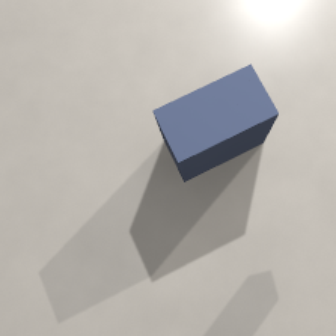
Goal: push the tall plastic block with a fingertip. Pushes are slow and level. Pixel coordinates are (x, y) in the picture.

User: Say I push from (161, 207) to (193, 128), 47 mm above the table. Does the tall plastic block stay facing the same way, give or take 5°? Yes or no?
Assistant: No
